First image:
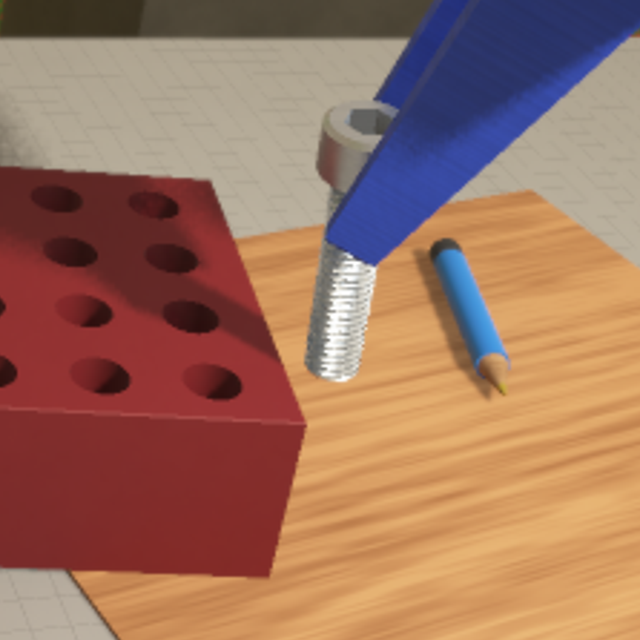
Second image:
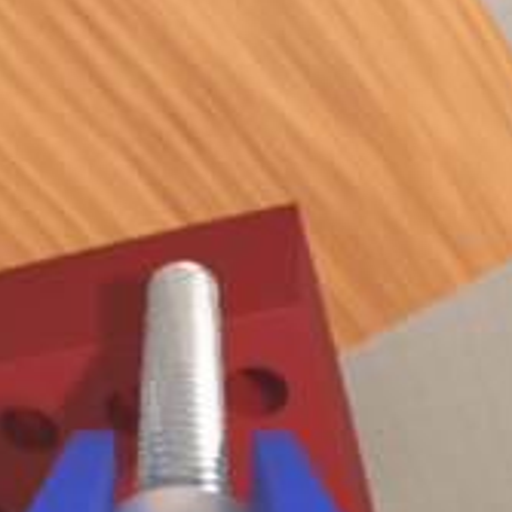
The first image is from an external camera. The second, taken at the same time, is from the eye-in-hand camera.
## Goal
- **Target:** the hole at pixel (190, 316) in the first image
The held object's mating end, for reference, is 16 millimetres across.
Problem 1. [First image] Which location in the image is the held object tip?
(331, 365)
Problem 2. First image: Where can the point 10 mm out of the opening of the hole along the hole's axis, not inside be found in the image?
(196, 288)
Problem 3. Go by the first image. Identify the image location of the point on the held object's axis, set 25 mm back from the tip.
(342, 294)
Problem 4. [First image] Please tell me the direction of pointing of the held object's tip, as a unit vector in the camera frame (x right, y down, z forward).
[-0.03, 0.86, 0.50]
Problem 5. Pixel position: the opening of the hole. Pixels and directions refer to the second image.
(136, 413)
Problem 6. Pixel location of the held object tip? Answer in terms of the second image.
(182, 289)
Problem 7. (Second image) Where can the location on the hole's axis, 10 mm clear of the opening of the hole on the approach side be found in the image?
(130, 439)
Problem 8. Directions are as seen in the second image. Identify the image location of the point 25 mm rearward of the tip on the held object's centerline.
(182, 363)
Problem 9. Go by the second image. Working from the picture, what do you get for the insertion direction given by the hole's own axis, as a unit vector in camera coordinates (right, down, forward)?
[0.08, -0.59, 0.81]
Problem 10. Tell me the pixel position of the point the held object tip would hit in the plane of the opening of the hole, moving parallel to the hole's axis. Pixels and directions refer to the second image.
(184, 282)
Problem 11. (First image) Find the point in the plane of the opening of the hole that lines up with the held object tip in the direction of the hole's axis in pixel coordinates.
(329, 372)
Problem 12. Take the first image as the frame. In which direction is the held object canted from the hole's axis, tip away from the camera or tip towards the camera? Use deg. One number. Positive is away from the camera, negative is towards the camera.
6
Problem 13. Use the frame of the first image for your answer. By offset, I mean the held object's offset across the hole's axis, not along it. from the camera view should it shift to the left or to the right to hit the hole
to the left
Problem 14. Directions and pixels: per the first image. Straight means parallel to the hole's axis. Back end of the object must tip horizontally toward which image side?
Right
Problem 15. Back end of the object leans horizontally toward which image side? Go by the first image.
Left
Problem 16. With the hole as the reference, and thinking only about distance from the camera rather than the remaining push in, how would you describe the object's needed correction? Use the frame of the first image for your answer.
Further from the camera
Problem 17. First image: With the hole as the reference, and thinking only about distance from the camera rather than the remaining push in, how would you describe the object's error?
Closer to the camera than the target
